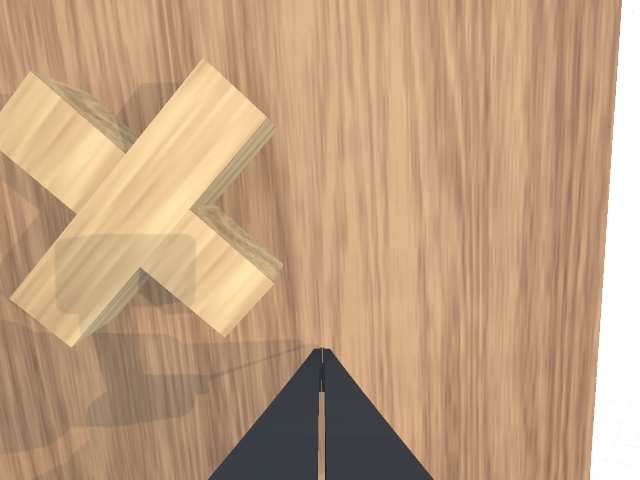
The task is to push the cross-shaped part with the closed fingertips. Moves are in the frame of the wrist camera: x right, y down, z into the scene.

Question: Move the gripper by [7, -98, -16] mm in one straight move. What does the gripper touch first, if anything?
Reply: Nothing

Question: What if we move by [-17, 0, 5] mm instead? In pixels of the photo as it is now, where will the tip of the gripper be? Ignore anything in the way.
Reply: [285, 348]
